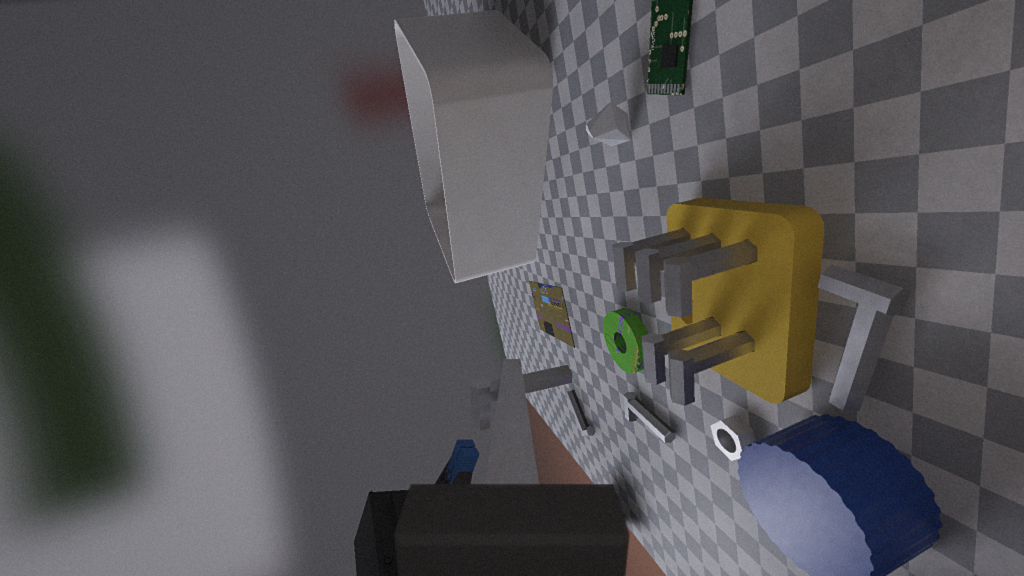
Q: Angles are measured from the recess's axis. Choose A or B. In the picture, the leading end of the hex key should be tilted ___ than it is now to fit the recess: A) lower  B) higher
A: B
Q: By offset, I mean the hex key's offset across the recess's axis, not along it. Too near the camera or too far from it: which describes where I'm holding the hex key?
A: Too far from it.
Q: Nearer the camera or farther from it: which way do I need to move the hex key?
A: Nearer the camera.
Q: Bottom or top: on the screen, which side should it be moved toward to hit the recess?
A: top
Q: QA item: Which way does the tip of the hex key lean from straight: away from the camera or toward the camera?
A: The tip leans 10° away from the camera.
